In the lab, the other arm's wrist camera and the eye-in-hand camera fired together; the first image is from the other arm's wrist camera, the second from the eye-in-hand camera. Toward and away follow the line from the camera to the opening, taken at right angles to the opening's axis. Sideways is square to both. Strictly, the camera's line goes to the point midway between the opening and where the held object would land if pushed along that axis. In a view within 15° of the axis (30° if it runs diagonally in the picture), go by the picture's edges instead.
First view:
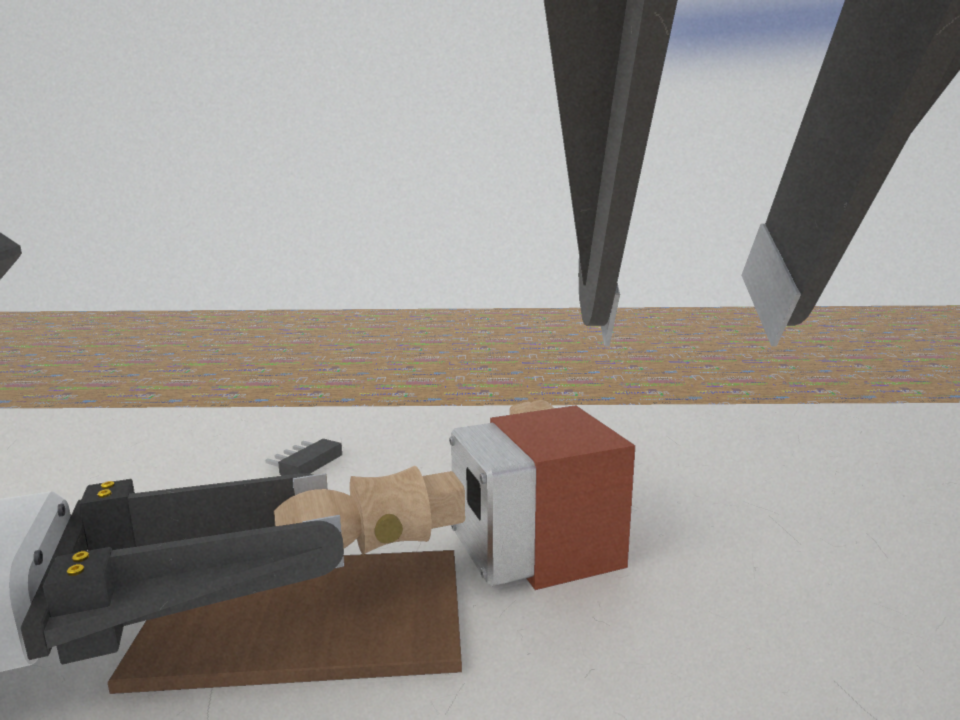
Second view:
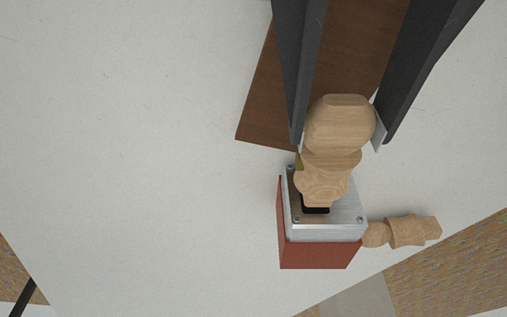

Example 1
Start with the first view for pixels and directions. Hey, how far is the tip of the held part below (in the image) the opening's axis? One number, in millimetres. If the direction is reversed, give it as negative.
0.0
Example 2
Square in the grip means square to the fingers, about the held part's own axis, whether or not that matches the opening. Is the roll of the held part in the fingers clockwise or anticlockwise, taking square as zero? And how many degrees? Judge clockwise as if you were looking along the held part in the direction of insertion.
0°
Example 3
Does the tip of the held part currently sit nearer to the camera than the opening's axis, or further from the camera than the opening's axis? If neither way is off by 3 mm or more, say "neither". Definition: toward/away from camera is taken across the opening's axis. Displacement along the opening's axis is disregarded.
neither
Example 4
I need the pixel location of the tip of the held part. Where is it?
(458, 496)
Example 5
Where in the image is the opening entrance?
(473, 493)
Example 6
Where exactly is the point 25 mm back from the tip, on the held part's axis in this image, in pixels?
(403, 506)
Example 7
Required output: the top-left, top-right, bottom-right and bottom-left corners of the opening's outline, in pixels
(466, 464), (480, 483), (481, 523), (466, 502)
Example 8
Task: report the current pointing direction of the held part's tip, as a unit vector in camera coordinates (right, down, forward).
[0.94, -0.10, 0.33]
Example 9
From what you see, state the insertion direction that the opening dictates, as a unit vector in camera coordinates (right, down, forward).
[0.94, -0.10, 0.33]
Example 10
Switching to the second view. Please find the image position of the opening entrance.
(314, 202)
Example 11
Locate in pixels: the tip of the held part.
(315, 196)
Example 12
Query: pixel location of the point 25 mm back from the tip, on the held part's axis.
(323, 172)
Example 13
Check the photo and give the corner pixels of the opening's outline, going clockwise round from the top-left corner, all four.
(298, 190), (325, 190), (330, 214), (302, 214)
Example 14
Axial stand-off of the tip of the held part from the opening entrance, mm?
7.0 mm
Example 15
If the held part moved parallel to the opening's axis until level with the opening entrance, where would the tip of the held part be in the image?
(314, 202)
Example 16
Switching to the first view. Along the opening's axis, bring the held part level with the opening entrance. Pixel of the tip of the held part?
(473, 493)
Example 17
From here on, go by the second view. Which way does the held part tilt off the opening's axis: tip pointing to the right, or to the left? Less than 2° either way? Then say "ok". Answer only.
ok
